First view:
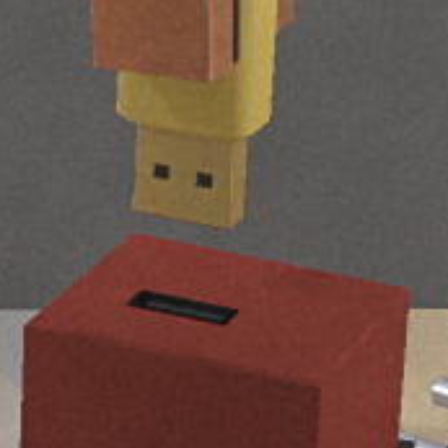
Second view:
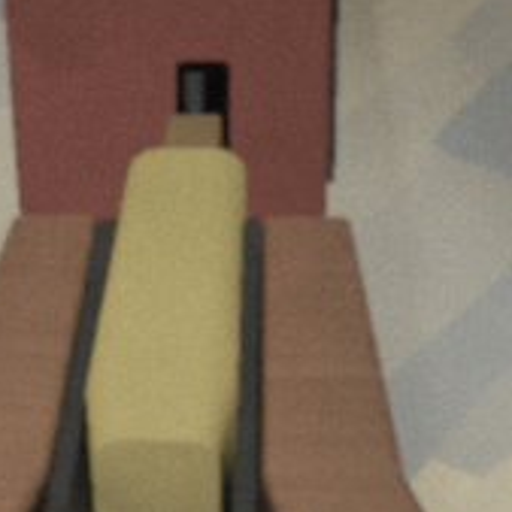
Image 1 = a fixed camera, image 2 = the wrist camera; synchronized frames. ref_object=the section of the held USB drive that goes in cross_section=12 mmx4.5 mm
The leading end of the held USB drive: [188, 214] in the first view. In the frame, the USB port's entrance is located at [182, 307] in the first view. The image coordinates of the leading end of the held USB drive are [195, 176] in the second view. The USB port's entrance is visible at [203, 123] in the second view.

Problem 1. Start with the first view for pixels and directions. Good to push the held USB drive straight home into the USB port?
Yes. It's lined up and straight, so push it straight in.
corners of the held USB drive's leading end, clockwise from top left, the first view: [132, 211], [147, 198], [243, 218], [228, 231]
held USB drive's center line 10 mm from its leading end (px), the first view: [192, 135]
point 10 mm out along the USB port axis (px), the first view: [186, 229]
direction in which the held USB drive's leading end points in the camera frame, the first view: [-0.10, 0.93, 0.36]
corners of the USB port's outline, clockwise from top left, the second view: [175, 61], [230, 61], [231, 183], [178, 183]
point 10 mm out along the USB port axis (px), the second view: [199, 167]
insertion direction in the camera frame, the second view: [0.03, -0.48, 0.88]
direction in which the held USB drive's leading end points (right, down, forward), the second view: [0.03, -0.47, 0.88]
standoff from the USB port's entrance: 12 mm
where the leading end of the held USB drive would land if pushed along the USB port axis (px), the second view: [201, 124]
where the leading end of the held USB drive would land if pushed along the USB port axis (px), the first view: [183, 306]
